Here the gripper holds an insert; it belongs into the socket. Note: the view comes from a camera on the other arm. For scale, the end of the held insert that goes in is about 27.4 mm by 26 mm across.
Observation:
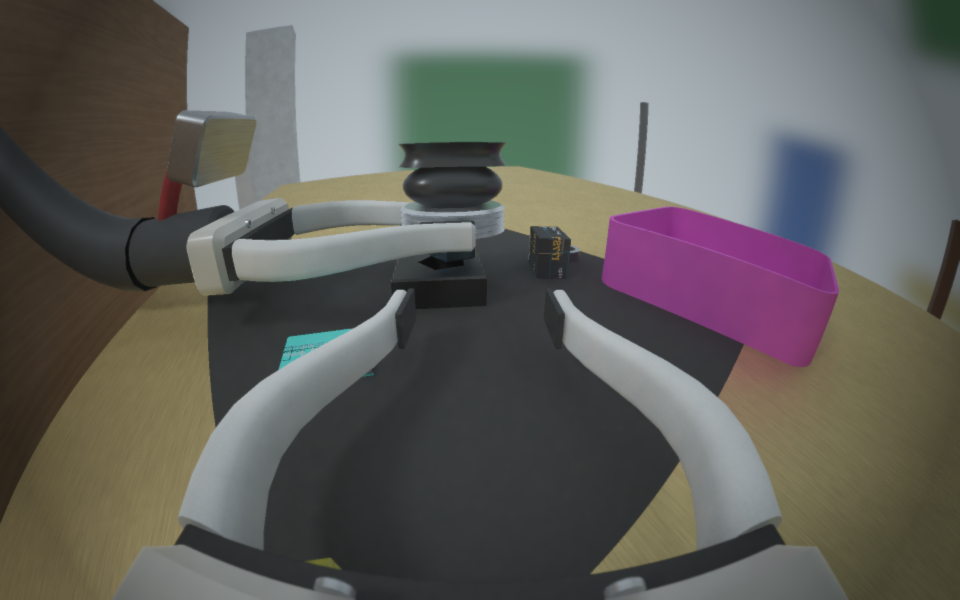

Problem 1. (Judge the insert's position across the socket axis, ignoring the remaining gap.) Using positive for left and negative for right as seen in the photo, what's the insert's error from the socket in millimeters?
-6 mm
